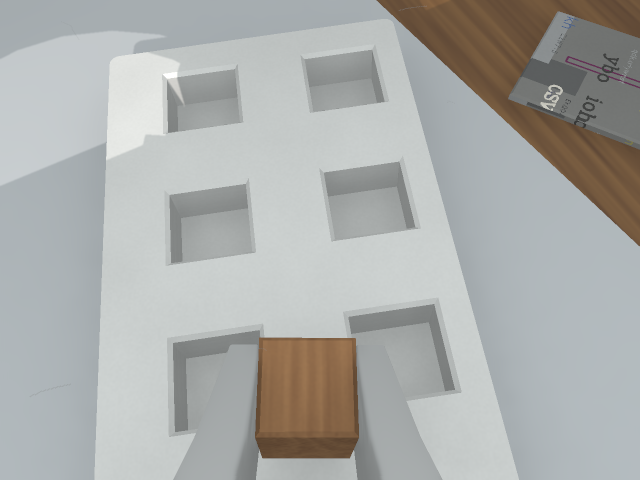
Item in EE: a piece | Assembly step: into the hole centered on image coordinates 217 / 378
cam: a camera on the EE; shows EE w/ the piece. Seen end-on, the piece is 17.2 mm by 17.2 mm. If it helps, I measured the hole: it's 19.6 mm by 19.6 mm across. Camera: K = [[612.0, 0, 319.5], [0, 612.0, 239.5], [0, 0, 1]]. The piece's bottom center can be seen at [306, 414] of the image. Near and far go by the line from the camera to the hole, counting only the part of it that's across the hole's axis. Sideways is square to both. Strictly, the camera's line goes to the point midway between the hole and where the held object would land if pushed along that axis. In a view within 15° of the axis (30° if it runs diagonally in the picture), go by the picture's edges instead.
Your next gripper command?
Swing the piece's top 4° to the left and 2° further from the camera, pivoting on its bottom. Roll it 7° anticlockwise, as seen from its top. Shift the piece 12 mm to the left and 17 mm further from the camera. Then push it straight in.
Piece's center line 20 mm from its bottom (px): [307, 389]
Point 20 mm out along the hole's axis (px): [196, 348]
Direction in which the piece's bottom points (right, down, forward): [-0.03, 0.47, 0.88]
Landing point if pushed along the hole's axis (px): [307, 416]
